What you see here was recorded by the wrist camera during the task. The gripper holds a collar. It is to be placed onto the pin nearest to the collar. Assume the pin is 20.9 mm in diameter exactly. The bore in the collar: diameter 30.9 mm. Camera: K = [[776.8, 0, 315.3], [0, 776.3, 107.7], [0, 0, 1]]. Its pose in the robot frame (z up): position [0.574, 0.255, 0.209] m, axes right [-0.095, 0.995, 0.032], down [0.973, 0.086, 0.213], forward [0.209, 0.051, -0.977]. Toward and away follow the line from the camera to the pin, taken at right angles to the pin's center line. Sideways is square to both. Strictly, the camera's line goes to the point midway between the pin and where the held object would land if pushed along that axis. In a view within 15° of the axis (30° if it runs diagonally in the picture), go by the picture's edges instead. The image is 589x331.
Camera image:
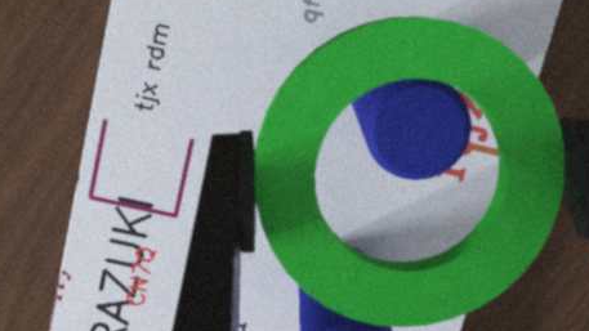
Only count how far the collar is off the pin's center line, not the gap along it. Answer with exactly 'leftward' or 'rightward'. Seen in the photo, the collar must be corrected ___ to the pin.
rightward
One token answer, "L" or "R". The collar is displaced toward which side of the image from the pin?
L
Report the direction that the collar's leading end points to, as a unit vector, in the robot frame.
[0.07, -0.08, -0.99]
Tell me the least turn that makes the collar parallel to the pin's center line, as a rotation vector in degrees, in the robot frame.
[5, 4, 0]
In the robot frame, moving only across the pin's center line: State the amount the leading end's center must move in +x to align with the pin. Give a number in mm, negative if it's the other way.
-1.3
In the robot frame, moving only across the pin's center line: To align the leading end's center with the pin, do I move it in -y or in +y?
+y
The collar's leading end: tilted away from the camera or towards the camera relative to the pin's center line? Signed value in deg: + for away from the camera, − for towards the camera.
1
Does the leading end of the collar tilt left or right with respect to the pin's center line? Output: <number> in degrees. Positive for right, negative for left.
-6
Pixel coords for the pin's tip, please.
(419, 130)
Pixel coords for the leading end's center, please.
(406, 170)
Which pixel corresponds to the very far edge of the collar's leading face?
(478, 291)
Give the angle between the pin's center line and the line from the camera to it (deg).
17°
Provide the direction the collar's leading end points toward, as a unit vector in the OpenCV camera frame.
[-0.12, -0.15, 0.98]
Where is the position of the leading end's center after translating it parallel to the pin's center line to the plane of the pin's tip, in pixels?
(388, 134)
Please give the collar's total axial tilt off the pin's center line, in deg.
6°
